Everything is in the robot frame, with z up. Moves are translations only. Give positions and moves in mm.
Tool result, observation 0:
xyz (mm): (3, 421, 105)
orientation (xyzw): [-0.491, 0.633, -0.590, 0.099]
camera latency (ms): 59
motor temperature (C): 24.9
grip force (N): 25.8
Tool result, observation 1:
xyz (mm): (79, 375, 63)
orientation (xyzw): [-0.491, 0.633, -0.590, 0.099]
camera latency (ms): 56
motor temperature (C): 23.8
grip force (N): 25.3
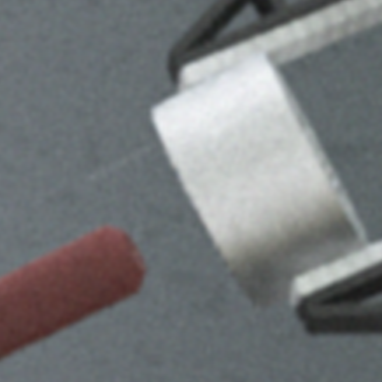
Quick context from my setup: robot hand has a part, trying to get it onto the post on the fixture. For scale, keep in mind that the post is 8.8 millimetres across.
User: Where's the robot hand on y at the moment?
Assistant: 375

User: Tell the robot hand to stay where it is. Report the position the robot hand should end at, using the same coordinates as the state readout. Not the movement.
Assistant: (79, 375, 63)
